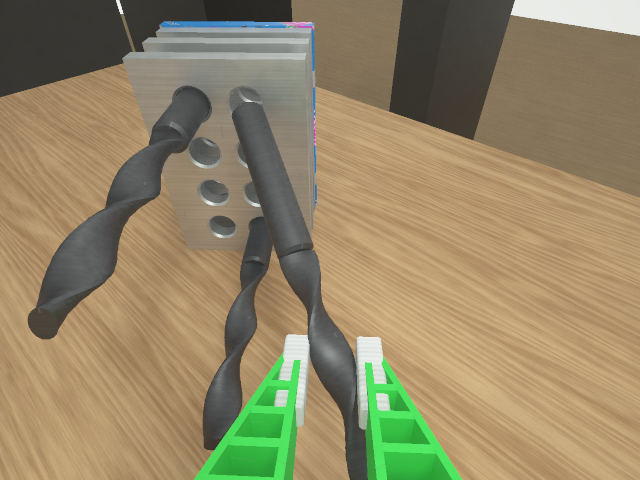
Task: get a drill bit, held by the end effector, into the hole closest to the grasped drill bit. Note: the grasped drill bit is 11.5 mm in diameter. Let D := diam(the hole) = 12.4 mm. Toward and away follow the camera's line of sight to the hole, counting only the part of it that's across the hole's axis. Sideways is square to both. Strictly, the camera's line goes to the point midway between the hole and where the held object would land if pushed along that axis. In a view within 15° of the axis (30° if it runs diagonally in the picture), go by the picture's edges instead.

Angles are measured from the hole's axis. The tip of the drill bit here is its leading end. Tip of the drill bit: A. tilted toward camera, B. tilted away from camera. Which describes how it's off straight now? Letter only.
A
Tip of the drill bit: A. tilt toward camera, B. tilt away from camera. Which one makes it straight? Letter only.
B
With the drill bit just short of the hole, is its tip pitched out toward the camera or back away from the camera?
Out toward the camera
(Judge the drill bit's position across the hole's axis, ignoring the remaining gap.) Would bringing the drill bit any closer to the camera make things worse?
Yes
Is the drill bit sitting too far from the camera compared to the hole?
No
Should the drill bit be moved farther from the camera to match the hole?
Yes
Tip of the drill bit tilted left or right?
Left
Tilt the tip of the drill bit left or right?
Right
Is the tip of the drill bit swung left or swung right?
It's swung left.
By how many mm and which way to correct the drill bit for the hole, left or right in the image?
1.2 mm left
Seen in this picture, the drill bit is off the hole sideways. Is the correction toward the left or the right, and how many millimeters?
Toward the left, 1.2 mm
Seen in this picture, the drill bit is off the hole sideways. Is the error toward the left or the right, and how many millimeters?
Toward the right, 1.2 mm
